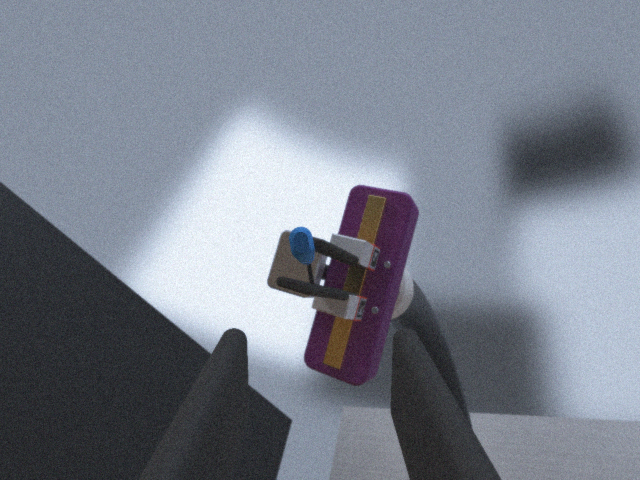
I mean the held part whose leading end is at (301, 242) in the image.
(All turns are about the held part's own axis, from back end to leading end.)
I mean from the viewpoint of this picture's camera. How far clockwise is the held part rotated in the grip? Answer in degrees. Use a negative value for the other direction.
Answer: -26
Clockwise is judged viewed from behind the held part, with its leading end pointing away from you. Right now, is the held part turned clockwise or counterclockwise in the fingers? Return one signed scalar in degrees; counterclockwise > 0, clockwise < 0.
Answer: -26
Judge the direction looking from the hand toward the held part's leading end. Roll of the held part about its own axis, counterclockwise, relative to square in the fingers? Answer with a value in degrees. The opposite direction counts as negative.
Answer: -26
